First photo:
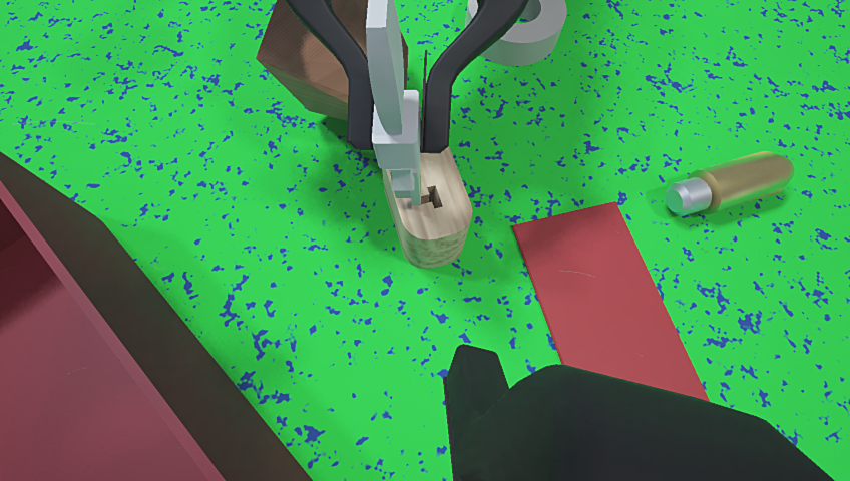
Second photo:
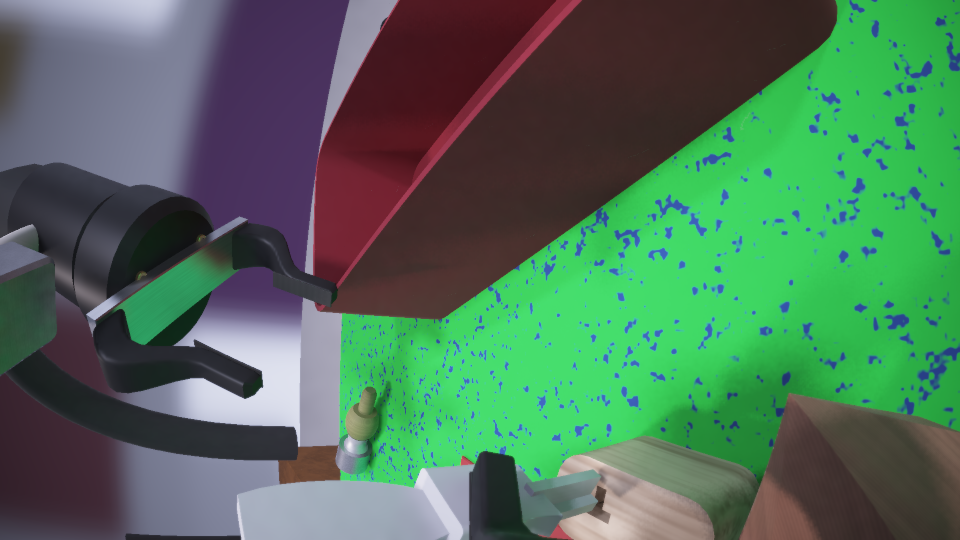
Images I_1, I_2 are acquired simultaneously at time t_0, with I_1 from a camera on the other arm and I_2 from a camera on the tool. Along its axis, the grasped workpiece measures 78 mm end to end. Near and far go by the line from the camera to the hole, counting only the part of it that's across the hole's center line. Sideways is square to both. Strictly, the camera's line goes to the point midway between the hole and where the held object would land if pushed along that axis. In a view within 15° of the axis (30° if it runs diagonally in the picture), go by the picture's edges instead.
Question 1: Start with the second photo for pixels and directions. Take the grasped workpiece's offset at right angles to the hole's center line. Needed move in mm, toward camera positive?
-4.8 mm
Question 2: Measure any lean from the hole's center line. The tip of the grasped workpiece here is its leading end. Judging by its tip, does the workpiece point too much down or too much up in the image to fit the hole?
down
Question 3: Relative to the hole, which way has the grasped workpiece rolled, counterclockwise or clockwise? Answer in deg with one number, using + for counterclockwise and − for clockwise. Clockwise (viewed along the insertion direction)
-18
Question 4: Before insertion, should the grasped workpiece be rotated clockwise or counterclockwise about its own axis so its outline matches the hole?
Counterclockwise
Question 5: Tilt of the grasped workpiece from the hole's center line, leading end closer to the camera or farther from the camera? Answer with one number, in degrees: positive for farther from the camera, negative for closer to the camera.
3
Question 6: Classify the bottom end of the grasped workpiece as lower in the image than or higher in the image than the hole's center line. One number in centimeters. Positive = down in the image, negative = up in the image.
-0.50
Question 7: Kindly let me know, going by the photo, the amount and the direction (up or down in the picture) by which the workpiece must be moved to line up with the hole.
Down, 5.0 mm
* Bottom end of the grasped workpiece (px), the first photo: (408, 194)
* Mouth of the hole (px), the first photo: (427, 199)
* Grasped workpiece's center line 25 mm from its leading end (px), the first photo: (402, 156)
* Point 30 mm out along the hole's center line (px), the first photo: (430, 152)
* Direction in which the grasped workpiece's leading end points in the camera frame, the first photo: [0.04, 0.37, 0.93]
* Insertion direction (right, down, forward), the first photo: [-0.03, 0.38, 0.92]
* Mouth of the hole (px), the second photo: (598, 502)
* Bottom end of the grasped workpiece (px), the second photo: (589, 486)
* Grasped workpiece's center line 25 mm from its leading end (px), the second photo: (513, 503)
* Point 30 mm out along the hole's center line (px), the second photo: (509, 535)
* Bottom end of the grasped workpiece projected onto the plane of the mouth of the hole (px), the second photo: (605, 480)
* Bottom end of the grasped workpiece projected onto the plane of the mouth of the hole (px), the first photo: (408, 202)
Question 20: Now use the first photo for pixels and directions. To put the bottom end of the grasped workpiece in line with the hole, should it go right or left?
Right
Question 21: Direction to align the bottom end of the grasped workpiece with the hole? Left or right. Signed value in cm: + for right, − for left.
0.67
